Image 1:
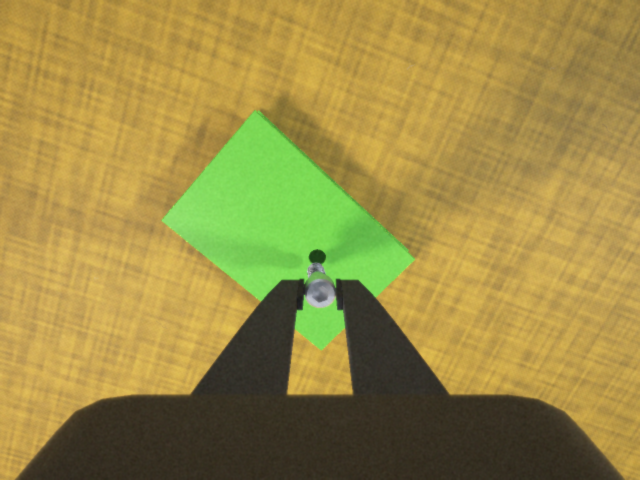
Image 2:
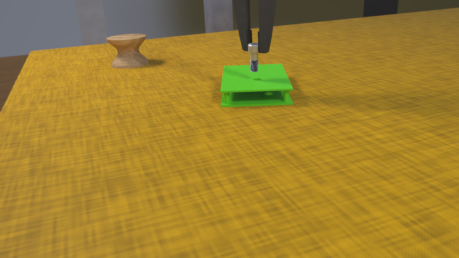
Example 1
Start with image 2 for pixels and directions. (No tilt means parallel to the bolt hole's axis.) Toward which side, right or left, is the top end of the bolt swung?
right
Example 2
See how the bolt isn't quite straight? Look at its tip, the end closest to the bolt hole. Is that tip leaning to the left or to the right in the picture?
Left
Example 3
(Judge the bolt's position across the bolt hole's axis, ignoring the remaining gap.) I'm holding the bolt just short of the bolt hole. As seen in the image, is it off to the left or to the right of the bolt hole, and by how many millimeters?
To the left, 2.9 mm
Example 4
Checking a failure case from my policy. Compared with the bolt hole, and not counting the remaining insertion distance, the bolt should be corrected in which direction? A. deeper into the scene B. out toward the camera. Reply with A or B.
A
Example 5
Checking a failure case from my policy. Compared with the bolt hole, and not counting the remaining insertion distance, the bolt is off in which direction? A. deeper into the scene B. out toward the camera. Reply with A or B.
B
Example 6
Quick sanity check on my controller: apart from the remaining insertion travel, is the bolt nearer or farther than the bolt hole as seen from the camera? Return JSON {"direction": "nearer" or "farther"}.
{"direction": "nearer"}
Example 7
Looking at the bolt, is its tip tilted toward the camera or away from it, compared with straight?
away
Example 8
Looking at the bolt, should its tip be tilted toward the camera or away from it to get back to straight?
toward
